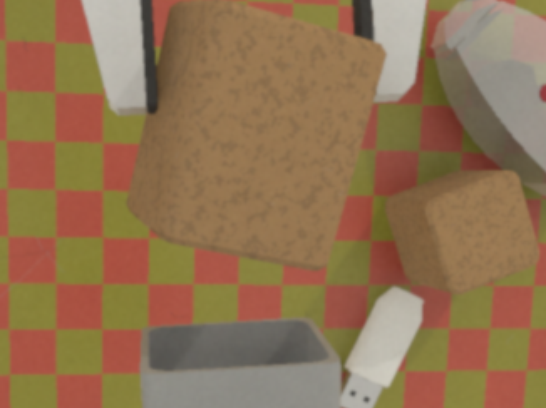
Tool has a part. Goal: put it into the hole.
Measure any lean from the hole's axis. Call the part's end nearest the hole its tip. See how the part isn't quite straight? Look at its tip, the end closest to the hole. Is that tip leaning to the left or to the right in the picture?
Left
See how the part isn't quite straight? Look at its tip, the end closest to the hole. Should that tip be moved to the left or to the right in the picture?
Right
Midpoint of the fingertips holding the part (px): [260, 104]
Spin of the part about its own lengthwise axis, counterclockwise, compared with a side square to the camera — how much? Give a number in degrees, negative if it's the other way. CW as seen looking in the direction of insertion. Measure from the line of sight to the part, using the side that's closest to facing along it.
19.4
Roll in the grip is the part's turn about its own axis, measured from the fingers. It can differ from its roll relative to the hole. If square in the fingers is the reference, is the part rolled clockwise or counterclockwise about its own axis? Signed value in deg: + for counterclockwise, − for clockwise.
13.5
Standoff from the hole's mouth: 1.9 cm
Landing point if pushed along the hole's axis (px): [225, 347]
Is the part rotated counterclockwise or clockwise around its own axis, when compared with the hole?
Counterclockwise
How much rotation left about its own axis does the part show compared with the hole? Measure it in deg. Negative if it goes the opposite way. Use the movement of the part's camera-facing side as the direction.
-13.3
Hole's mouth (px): [233, 343]
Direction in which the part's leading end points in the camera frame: [-0.23, 0.94, 0.25]
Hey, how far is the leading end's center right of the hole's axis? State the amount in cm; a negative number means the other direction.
-0.1
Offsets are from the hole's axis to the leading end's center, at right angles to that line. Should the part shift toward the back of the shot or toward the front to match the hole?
Toward the back
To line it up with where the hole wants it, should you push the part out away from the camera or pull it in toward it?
Push out
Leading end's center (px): [221, 240]
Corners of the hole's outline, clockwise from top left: [148, 327], [304, 318], [333, 361], [147, 372]
